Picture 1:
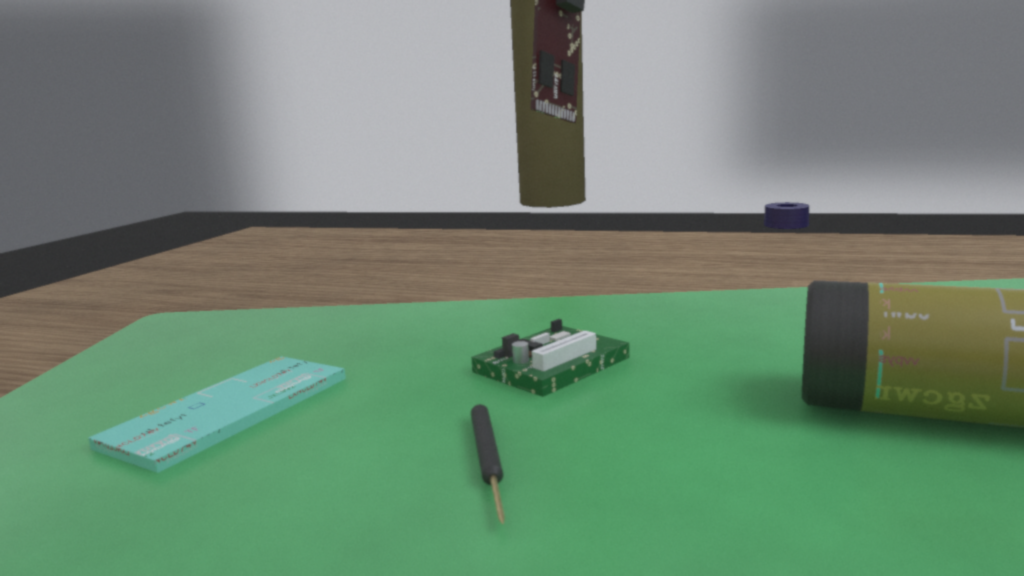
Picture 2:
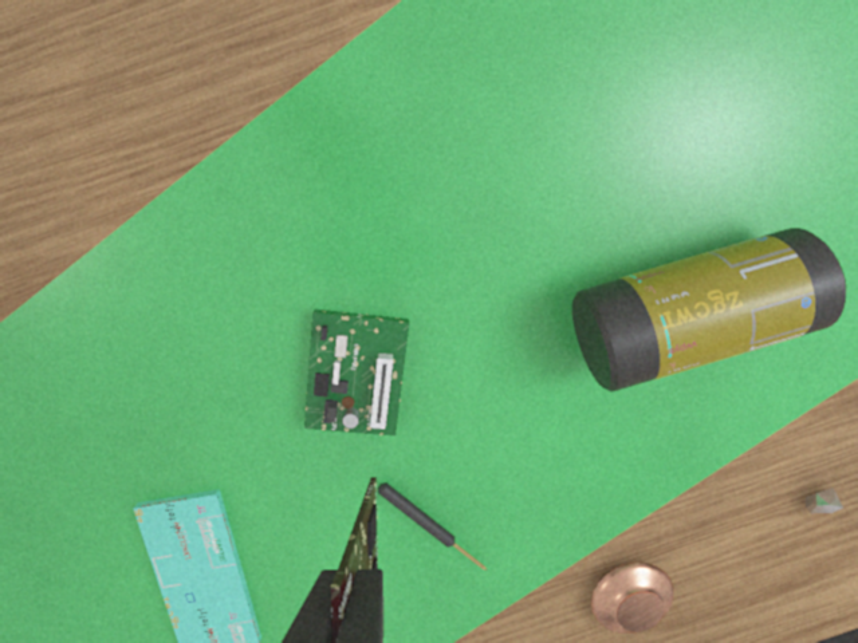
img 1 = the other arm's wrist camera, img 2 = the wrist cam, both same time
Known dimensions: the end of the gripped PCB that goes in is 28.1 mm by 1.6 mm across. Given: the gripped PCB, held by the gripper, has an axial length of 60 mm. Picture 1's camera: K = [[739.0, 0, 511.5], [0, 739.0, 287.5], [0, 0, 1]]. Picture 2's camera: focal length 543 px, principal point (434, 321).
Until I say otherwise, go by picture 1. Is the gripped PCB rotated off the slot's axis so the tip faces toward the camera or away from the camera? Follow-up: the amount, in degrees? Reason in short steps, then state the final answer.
If it were straight, the gripped PCB would be seen about 88° from end-on
It's seen about 102° from end-on
Its back end leans 102 - 88 = 14° away from the camera, so its tip points toward the camera
Answer: Toward, 14 degrees

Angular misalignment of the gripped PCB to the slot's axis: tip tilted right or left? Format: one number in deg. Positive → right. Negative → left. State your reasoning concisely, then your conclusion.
Tip at (554, 116)
30 mm back along its center line: (557, 38)
If it were straight, that would be at (550, 34)
The difference has a component of 6.3 px right
At about 2.65 px/mm, that's 6.3 / 2.65 = 2.4 mm
Its back end leans asin(2.4 / 30) = 5° that way, so its tip points left
Answer: -5

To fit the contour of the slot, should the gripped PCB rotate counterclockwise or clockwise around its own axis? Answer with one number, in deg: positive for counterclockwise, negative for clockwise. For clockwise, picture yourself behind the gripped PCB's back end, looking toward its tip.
-8
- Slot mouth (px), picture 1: (564, 342)
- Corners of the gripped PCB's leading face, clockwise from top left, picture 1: (530, 109), (533, 109), (576, 123), (572, 123)
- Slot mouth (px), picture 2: (381, 394)
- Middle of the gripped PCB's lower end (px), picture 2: (374, 526)
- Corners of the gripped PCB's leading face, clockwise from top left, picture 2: (370, 476), (376, 476), (378, 576), (372, 576)
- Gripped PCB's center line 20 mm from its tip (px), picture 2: (365, 560)
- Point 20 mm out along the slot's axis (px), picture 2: (380, 413)
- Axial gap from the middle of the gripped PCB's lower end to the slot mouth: 91.6 mm
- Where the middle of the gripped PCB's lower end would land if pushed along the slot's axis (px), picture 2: (380, 395)
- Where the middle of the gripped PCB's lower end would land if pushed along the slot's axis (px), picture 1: (562, 342)
